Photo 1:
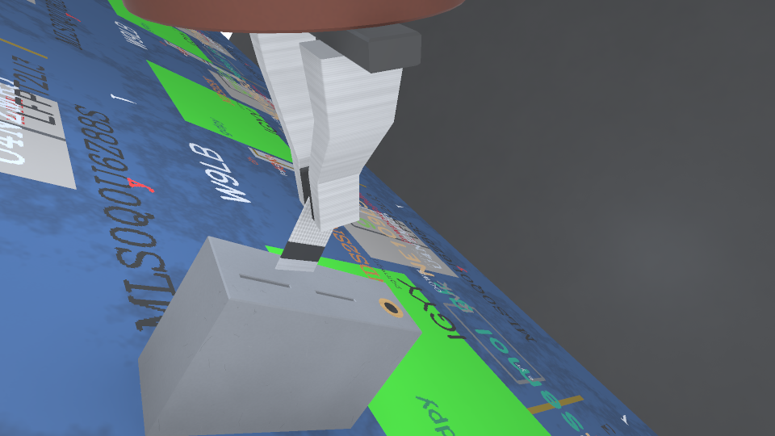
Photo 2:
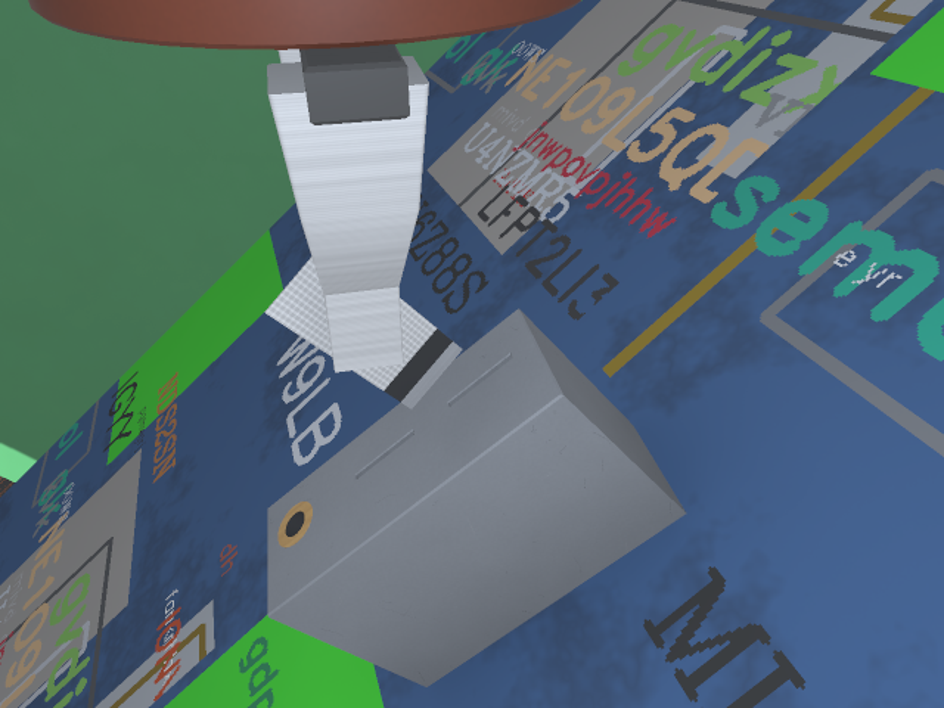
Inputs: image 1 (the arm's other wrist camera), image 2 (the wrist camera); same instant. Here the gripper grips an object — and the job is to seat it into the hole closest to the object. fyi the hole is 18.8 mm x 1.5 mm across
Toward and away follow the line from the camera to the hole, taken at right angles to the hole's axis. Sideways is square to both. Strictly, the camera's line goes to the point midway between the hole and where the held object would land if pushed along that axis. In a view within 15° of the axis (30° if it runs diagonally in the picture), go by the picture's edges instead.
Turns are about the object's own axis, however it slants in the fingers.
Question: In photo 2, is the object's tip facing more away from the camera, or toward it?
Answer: away
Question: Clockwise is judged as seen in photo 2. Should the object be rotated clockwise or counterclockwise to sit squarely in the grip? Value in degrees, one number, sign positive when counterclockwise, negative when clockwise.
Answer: -17
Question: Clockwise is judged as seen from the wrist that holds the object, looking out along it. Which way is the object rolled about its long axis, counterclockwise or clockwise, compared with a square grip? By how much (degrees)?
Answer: counterclockwise, 17 deg
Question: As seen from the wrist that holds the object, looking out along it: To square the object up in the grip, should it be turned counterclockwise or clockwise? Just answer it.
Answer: clockwise
